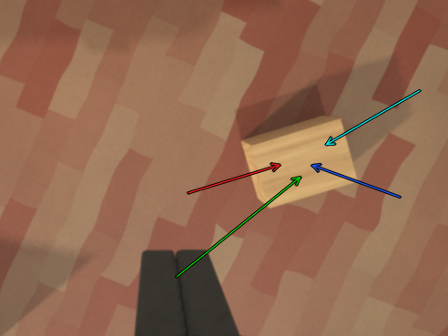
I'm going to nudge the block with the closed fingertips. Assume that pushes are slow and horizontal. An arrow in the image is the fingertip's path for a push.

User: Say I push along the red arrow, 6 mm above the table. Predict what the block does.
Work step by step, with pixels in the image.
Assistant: The push goes from (188, 192) to (279, 165).
In the image, it goes mostly right.
The center of mass is at (297, 160).
The push's line passes through the center of mass.
Pushing right, through the center of mass, slides it with almost no turn.
Answer: It slides along with almost no turn.
